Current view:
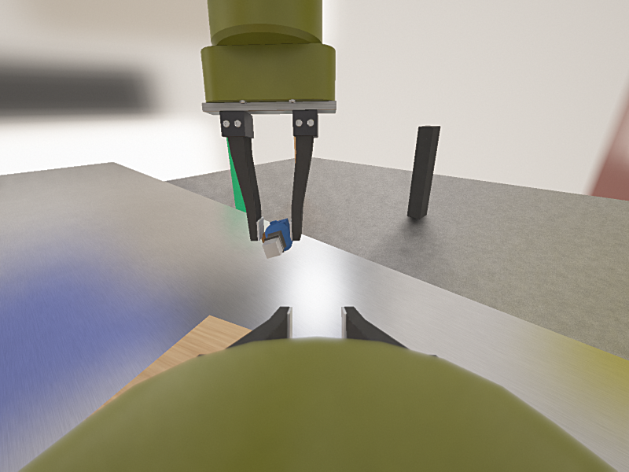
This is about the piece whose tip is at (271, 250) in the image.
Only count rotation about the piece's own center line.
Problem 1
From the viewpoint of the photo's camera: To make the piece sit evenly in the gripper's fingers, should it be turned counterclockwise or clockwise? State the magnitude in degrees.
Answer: Clockwise, 16.4°
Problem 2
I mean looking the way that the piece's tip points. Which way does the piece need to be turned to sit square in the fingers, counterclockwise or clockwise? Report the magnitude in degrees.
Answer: Counterclockwise, 16.4°
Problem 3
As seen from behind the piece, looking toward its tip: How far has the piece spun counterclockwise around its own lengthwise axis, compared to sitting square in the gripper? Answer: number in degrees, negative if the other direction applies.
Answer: -16.4
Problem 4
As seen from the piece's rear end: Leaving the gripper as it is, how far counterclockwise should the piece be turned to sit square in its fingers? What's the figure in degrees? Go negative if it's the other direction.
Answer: 16.4
